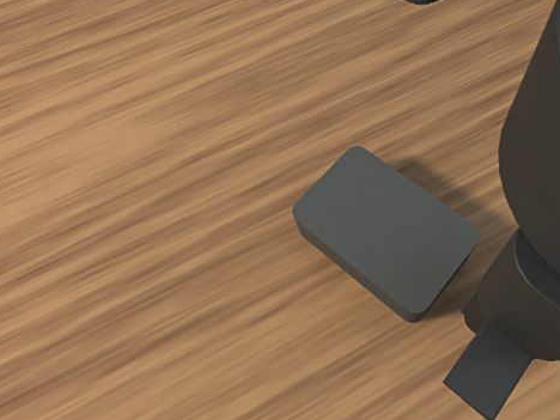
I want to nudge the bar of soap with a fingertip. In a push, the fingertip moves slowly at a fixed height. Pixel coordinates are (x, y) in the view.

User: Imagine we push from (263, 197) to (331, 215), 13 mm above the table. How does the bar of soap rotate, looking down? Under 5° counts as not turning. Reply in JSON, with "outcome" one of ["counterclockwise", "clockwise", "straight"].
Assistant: {"outcome": "straight"}
